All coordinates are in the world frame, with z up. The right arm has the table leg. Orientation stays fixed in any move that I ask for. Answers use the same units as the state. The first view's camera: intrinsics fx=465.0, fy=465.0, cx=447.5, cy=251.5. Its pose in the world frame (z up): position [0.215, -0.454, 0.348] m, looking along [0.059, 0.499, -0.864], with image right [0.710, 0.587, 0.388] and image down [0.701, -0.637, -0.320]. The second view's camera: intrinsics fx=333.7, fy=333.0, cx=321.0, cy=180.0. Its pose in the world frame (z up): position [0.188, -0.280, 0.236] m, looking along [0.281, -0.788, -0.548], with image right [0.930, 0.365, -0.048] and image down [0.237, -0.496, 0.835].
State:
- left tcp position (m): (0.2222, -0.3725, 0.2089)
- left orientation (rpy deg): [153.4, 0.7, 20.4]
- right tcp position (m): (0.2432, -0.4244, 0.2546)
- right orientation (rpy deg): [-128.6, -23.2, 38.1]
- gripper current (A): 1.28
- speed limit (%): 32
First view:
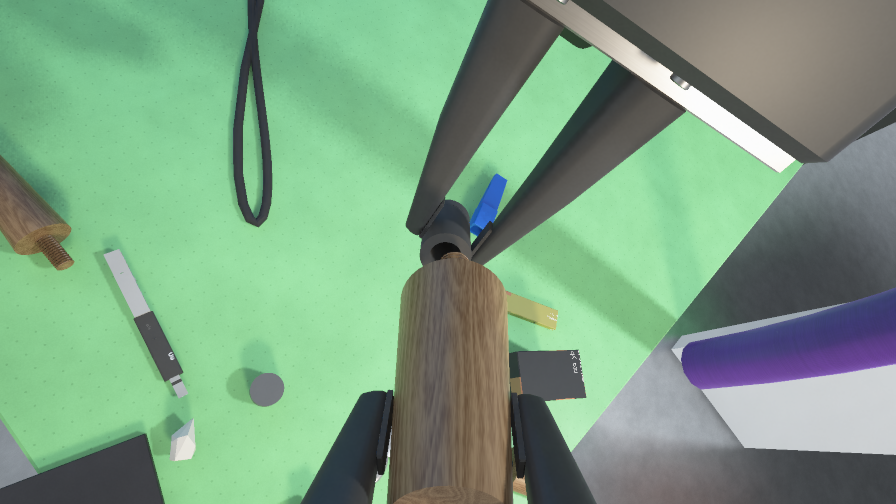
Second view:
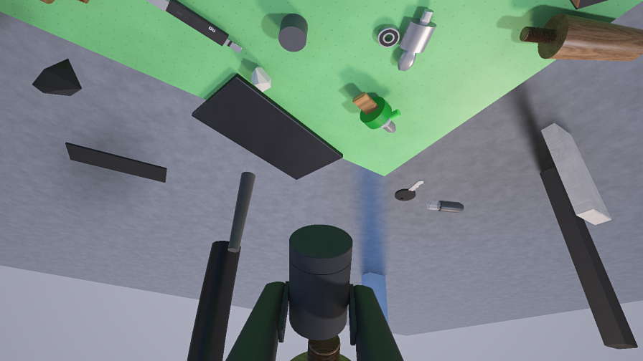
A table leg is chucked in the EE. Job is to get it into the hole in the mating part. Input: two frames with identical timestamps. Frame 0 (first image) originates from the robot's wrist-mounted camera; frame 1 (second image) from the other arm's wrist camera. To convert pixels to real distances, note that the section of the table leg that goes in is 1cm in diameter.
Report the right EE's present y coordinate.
-0.4244
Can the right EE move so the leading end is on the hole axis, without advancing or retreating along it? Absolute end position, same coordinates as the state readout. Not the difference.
(0.2416, -0.4264, 0.2528)
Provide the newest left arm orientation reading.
[153.4, 0.7, 20.4]
